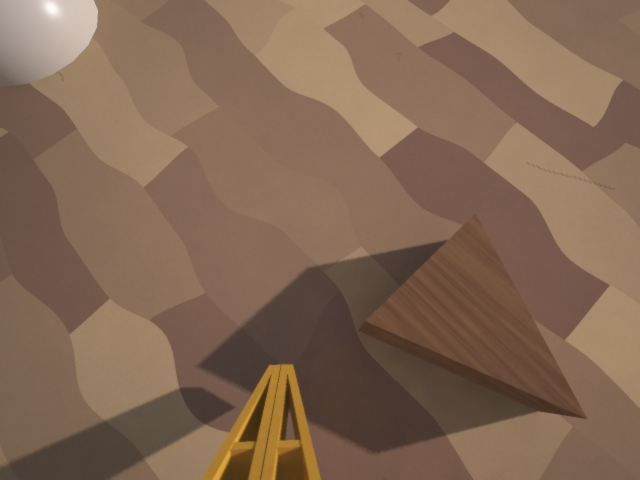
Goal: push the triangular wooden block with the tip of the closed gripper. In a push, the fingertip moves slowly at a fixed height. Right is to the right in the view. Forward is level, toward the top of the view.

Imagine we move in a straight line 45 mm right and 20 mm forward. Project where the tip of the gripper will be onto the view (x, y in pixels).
(451, 301)

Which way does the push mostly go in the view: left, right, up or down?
right

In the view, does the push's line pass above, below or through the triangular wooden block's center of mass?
Above it

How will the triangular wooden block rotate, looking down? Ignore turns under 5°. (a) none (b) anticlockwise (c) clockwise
c
